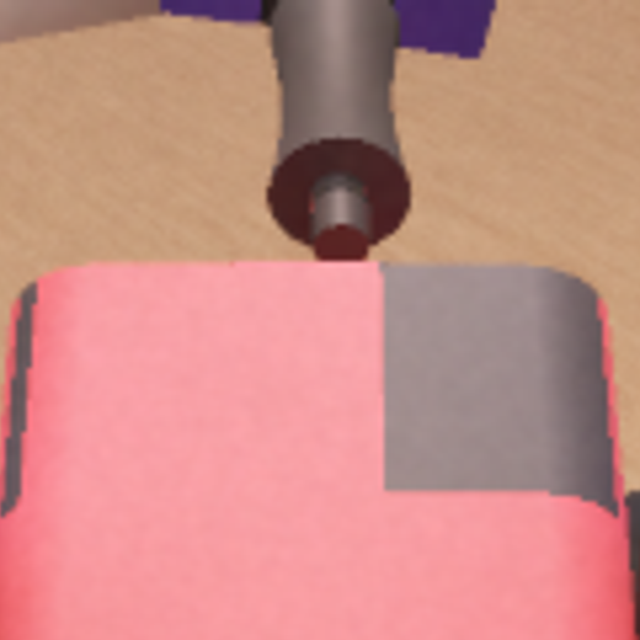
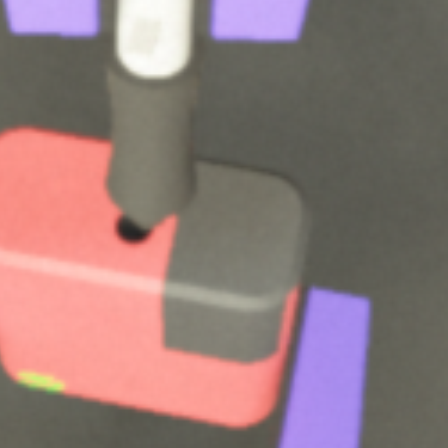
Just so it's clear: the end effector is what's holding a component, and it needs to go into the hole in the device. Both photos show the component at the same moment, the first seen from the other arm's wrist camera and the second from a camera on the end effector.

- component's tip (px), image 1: x=341, y=247
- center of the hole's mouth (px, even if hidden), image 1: x=310, y=321
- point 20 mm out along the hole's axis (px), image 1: x=310, y=103
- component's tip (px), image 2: x=149, y=214
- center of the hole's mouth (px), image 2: x=134, y=226
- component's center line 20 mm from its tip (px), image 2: x=153, y=93
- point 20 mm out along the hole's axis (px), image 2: x=129, y=142
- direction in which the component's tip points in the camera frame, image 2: [0.00, 0.45, 0.89]
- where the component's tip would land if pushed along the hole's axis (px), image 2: x=150, y=236
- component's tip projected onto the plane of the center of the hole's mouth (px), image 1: x=341, y=313
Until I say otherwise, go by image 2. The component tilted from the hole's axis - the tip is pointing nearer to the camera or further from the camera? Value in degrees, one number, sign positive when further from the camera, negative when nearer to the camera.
-10
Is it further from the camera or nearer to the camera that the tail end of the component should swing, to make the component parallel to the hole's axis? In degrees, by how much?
nearer, 10°
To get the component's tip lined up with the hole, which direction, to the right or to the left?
left
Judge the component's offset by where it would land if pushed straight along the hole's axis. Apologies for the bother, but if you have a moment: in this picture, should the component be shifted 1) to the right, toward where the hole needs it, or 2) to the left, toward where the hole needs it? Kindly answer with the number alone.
2
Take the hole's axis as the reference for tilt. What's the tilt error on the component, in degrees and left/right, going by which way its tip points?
2° left
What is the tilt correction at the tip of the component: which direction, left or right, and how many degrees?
Right, 2°
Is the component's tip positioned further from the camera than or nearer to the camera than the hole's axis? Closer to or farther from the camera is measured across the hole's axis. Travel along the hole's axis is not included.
nearer
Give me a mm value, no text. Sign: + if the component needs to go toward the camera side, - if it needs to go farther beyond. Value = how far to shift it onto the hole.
-1
